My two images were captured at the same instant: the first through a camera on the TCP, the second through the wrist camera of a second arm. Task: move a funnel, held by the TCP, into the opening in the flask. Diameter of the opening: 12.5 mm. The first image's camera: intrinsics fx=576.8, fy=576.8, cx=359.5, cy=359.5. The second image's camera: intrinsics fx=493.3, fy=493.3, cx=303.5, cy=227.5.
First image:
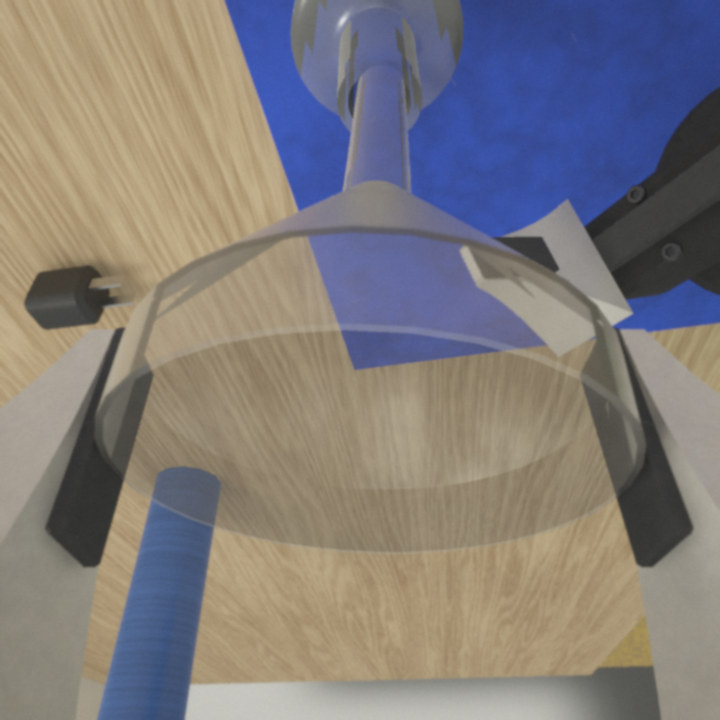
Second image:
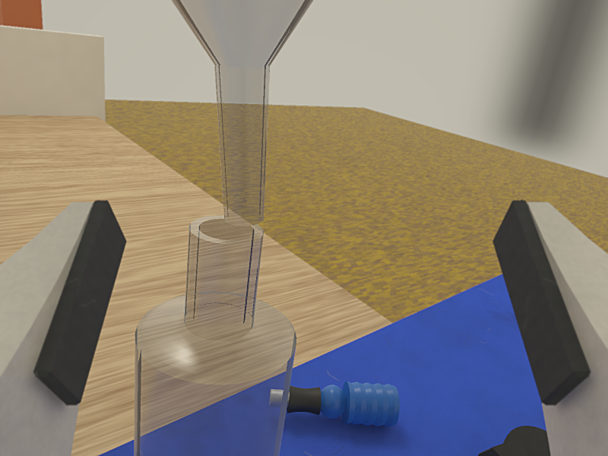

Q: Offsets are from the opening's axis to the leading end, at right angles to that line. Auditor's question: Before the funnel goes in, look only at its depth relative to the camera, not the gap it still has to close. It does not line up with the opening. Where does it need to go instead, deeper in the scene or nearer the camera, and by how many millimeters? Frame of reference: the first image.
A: Deeper in the scene, 3.9 mm
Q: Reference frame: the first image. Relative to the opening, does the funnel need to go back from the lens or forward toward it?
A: Back from the lens, 3.9 mm.
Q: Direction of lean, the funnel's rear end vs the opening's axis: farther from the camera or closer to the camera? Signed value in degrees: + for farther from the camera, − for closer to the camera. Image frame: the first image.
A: 4.9
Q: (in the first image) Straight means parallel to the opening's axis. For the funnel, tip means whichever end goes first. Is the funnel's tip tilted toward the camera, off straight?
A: Yes.
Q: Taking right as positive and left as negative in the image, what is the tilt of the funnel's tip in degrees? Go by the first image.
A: 2.8°
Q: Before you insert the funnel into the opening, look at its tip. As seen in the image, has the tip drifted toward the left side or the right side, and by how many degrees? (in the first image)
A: The right side, 2.8 degrees
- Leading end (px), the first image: (381, 88)
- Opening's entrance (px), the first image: (379, 102)
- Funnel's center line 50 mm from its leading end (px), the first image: (373, 290)
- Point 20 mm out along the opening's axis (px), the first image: (382, 159)
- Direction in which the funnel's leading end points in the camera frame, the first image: [0.04, -0.83, 0.56]
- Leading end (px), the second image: (244, 218)
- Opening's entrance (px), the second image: (226, 228)
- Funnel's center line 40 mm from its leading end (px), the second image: (241, 30)
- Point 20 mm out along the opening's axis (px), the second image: (234, 141)
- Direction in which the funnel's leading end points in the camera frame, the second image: [-0.04, 0.93, 0.38]
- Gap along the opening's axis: 2.2 mm
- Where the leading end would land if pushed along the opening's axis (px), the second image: (243, 227)
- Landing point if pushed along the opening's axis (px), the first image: (381, 82)
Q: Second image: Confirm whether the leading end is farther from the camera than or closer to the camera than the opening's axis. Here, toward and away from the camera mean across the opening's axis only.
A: Farther
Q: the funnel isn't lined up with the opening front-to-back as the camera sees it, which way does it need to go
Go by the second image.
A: forward, toward the camera
